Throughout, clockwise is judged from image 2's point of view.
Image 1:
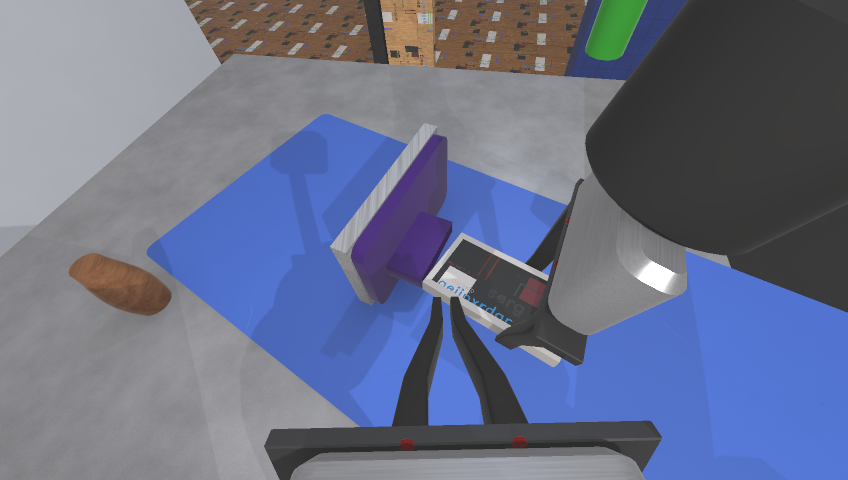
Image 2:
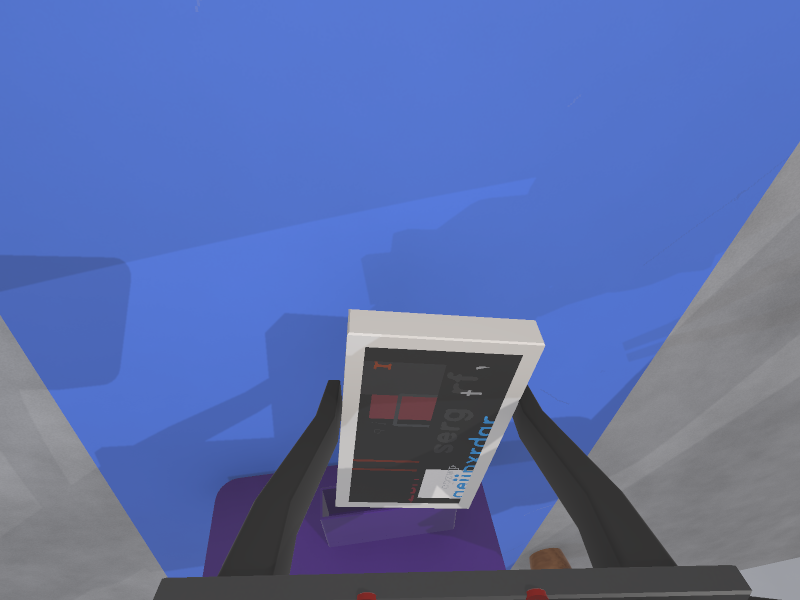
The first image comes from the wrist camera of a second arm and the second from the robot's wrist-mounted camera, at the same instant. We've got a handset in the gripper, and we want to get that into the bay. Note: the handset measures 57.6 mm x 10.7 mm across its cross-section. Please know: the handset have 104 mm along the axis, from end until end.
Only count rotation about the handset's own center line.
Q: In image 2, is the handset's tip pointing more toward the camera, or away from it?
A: Away

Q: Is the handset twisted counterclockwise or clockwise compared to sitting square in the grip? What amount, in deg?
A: 1.4° counterclockwise
